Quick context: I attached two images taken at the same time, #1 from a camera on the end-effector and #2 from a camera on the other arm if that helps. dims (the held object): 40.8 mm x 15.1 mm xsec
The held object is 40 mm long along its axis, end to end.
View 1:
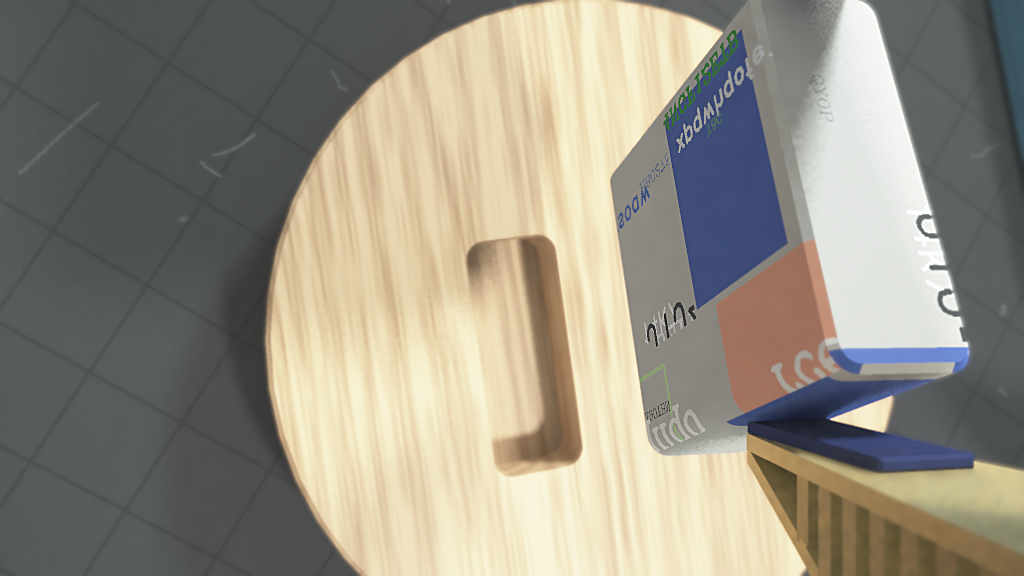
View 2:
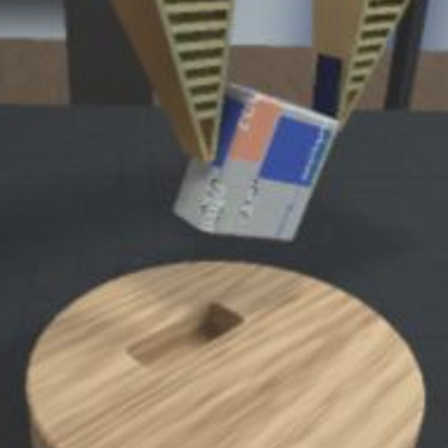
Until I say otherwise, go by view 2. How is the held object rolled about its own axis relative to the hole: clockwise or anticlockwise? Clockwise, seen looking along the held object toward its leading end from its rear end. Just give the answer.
clockwise
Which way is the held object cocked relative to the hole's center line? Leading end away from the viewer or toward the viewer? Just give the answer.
toward
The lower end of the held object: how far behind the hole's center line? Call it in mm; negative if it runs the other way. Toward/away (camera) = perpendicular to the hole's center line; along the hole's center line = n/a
-2.0
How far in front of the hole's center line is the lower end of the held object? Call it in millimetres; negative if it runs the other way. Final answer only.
+2.0
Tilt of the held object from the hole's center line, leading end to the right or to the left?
left
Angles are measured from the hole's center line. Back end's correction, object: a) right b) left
b
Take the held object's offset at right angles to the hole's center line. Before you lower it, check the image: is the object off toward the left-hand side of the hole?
No
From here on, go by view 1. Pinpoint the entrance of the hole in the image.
(525, 355)
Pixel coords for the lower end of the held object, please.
(676, 305)
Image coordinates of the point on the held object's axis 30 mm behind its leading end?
(801, 208)
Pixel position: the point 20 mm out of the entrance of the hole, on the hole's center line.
(558, 363)
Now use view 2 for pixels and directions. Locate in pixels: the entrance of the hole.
(187, 334)
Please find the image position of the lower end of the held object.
(235, 227)
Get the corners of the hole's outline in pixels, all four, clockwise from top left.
(121, 350), (213, 300), (248, 320), (156, 374)
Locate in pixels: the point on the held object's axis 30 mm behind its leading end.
(270, 133)
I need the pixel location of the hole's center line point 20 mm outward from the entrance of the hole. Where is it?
(189, 283)
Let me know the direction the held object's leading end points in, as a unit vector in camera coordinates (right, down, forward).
[-0.35, 0.90, 0.25]
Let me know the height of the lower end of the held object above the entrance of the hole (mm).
41.6 mm
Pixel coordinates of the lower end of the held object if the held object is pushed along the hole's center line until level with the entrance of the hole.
(227, 339)
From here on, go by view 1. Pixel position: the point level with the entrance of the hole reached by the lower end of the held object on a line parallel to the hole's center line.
(578, 303)
